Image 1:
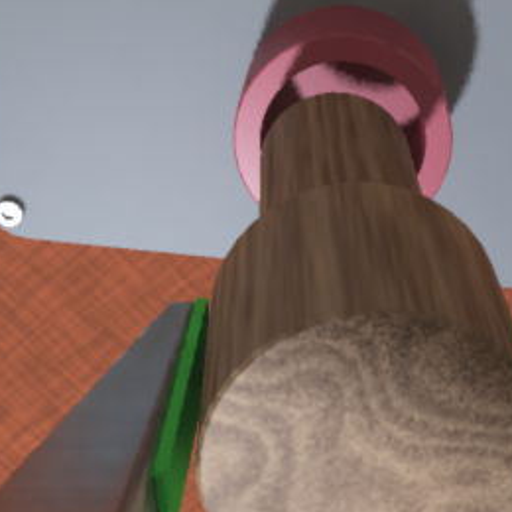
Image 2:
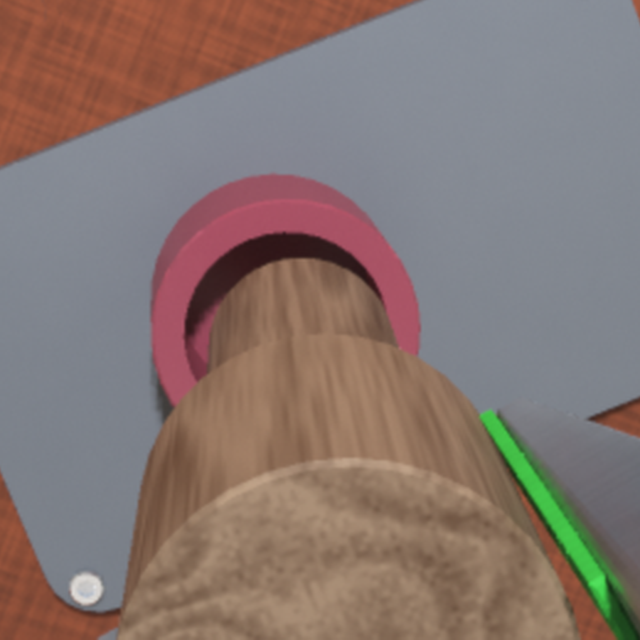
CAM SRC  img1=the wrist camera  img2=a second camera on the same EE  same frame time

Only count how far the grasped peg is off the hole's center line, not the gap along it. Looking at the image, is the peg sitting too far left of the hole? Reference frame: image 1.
Yes
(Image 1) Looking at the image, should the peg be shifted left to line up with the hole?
No
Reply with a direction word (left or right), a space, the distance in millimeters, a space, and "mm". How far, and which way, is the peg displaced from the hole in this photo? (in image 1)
left 1.3 mm
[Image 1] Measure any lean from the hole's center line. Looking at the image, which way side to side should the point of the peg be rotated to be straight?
Right
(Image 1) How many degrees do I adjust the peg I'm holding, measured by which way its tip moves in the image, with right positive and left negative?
3.3°
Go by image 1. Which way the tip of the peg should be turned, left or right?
It should be turned to the right.
